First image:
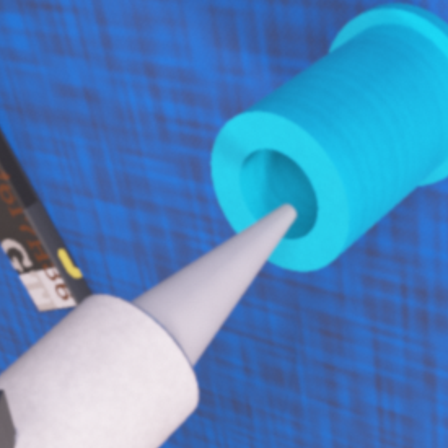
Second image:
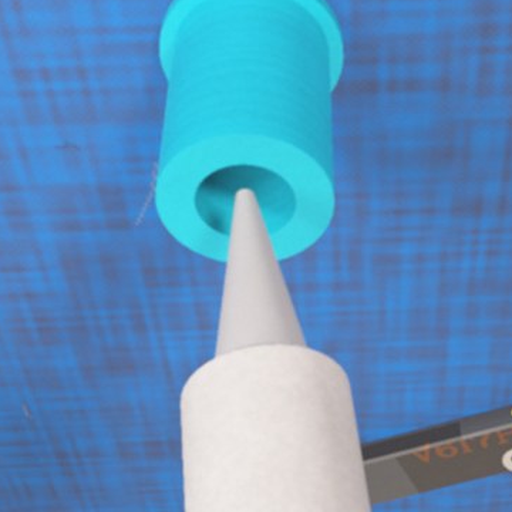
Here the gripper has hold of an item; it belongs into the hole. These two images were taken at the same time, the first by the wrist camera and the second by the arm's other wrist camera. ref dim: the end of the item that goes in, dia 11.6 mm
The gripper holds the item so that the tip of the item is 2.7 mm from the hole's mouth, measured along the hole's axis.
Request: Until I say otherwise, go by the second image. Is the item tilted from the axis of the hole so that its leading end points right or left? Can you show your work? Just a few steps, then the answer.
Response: Leading end at [245, 196]
30 mm back along its center line: [265, 389]
If it were straight, that would be at [236, 389]
The difference has a component of 28.9 px right
At about 9.47 px/mm, that's 28.9 / 9.47 = 3.1 mm
Its tail end leans asin(3.1 / 30) = 6° that way, so its leading end points left
So: left

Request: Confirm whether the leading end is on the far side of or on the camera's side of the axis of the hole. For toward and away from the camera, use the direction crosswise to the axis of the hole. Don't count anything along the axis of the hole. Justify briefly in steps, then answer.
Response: The second image: leading end at [245, 196], hole at [245, 202]
The first image: leading end at [288, 211], hole at [278, 195]
Let g be the gap along the axis, d the offset away from the second image's camera, and s the offset to the right in the second image
s ≈ -0.1 mm
In the second image it looks -0.8 mm out along the axis: 0.69 g + 0.73 d = -0.8
In the first image it looks 2.5 mm across the axis (down is positive): -0.71 d + 0.7 s = 2.5
Solving: g = 2.7 mm, d = -3.6 mm
So: camera's side
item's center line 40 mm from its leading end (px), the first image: [88, 405]
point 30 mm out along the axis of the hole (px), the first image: [131, 309]
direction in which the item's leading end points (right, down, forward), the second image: [-0.15, -0.74, 0.65]
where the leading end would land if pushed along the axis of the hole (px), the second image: [245, 181]
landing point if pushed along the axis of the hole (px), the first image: [300, 202]
